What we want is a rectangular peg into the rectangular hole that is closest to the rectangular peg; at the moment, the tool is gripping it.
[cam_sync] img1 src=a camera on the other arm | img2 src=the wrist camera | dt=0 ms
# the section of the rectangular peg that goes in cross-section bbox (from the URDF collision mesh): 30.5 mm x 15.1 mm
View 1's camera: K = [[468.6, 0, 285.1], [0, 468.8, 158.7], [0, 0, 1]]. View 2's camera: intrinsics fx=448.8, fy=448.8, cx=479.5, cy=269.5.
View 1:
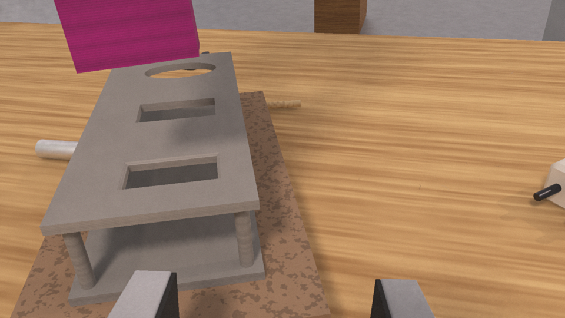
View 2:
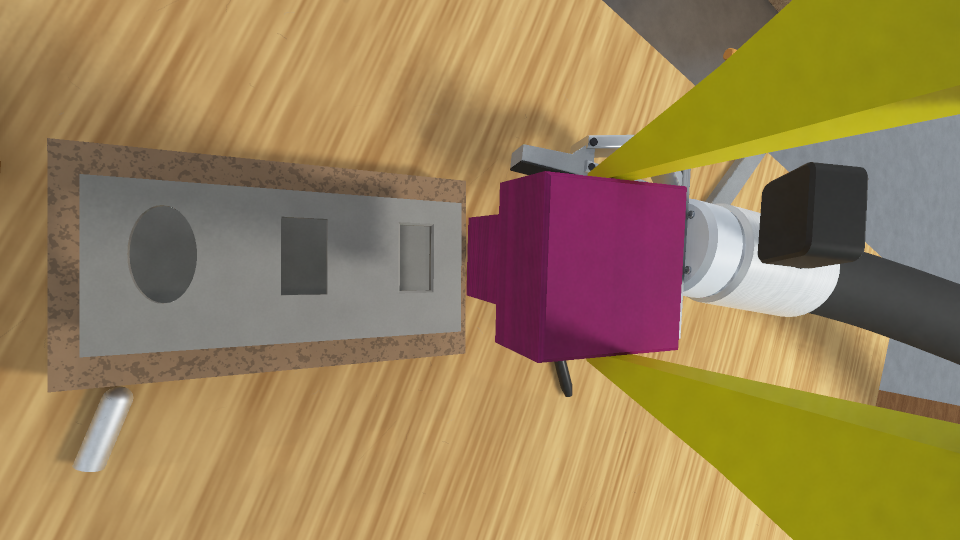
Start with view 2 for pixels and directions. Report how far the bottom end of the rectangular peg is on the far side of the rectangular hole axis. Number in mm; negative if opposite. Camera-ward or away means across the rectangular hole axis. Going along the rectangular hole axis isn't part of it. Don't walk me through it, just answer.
13.3
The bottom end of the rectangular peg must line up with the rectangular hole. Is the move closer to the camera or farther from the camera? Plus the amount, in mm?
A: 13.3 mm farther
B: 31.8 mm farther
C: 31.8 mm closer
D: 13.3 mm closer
D
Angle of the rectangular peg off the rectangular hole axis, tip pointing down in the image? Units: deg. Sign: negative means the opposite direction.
-3
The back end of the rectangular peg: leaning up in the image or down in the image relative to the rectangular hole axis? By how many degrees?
3° down
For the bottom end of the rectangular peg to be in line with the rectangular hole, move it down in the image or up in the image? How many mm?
0.7 mm up
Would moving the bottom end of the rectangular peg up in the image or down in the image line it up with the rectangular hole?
Up
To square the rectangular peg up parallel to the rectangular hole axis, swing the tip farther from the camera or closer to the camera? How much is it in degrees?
4° closer
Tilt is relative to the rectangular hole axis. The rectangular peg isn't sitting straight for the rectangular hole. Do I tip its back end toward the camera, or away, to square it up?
Away
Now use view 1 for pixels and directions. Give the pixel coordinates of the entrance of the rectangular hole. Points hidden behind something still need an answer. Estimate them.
[171, 170]
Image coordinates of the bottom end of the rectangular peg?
[142, 57]
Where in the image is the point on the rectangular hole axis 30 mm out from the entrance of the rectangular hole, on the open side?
[155, 87]
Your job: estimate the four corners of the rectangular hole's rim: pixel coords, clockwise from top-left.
[127, 163], [216, 153], [217, 177], [120, 188]
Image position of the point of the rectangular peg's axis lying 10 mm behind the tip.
[132, 19]
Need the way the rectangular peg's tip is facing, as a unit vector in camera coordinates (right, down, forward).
[0.10, 0.88, 0.47]
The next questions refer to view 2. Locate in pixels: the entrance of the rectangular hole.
[416, 258]
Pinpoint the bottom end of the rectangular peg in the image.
[484, 256]
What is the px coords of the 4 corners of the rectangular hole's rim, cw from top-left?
[400, 224], [432, 225], [431, 290], [400, 291]
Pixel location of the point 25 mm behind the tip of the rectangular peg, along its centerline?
[514, 259]
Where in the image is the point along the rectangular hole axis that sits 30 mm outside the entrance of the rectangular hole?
[440, 256]
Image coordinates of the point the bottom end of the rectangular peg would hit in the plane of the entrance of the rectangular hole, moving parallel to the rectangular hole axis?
[442, 258]
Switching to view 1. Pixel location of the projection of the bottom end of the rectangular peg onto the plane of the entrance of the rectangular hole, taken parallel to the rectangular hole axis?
[168, 192]
